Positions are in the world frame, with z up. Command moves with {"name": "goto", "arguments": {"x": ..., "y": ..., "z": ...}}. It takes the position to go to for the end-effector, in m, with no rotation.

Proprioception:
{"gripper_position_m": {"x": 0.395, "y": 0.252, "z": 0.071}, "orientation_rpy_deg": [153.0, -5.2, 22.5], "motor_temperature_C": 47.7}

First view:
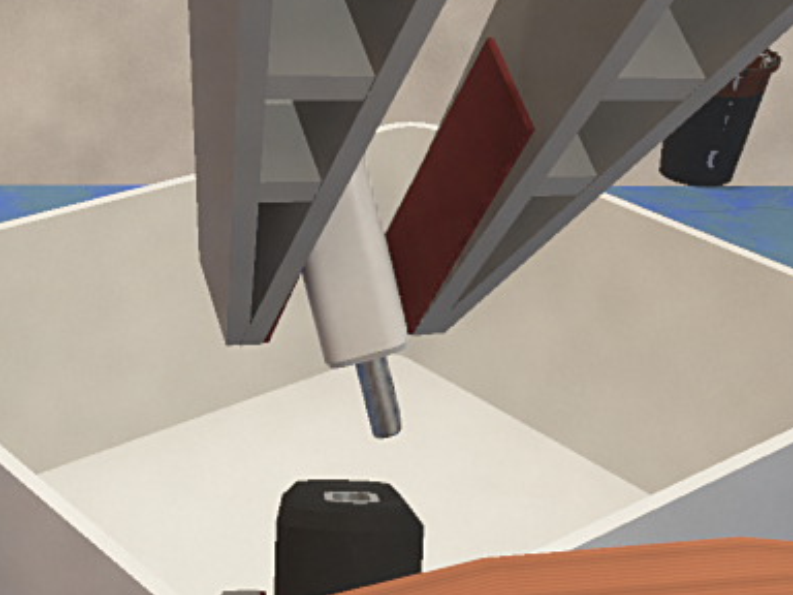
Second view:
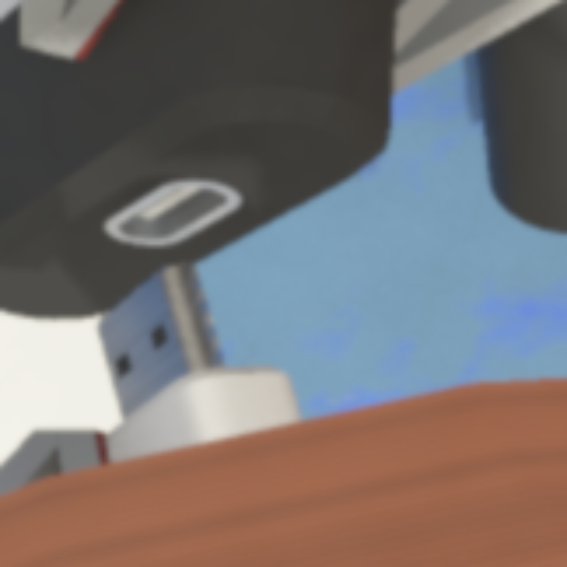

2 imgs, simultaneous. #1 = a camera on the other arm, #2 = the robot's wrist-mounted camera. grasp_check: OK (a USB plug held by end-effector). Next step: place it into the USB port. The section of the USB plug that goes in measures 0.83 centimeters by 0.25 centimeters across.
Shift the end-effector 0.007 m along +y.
{"name": "goto", "arguments": {"x": 0.395, "y": 0.259, "z": 0.071}}
